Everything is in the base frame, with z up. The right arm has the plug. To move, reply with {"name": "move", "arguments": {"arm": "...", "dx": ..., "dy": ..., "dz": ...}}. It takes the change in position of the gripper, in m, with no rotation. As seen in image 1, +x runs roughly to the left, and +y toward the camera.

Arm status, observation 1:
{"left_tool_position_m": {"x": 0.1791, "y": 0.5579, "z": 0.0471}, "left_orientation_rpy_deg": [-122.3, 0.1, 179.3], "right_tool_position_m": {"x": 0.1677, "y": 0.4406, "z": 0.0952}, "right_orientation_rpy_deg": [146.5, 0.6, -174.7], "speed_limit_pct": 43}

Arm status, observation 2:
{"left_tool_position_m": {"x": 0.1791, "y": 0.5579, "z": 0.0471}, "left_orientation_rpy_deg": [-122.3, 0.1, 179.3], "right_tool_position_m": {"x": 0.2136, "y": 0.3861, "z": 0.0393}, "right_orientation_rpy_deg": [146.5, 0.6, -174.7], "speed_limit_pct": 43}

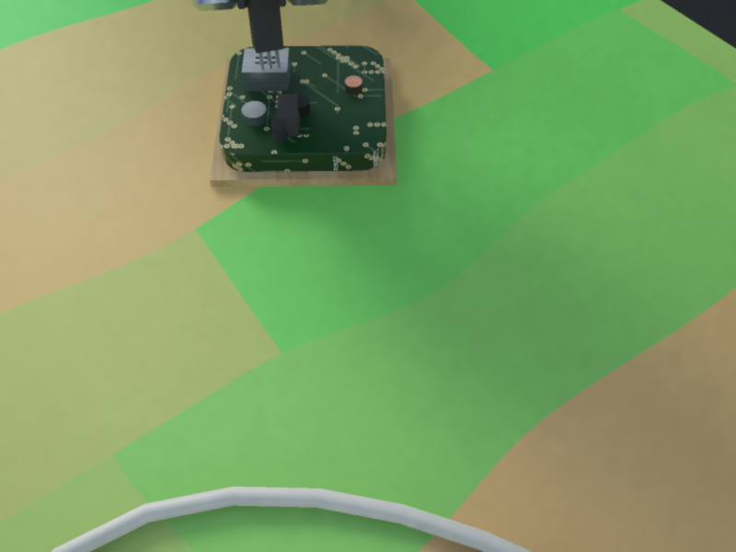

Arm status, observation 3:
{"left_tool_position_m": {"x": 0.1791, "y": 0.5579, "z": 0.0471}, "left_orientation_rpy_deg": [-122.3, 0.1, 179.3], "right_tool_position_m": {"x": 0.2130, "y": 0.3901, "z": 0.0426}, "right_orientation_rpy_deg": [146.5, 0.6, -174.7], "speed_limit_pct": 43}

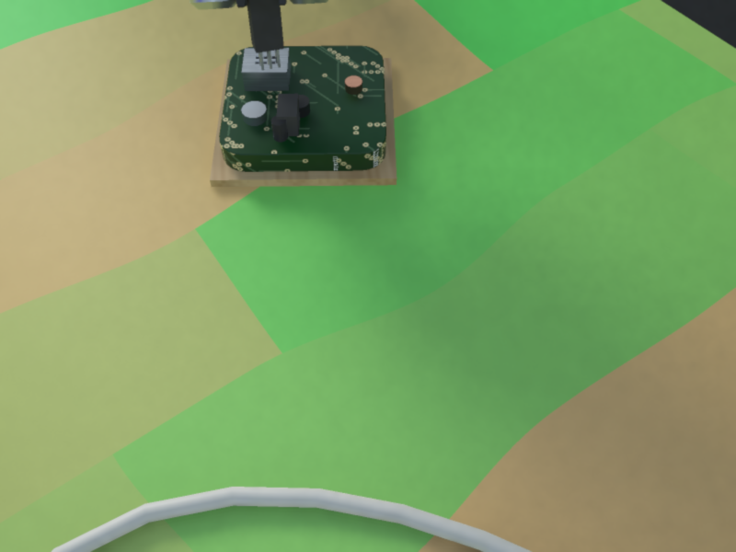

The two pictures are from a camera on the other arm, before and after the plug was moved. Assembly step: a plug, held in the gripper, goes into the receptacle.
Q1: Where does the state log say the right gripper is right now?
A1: {"x": 0.2130, "y": 0.3901, "z": 0.0426}
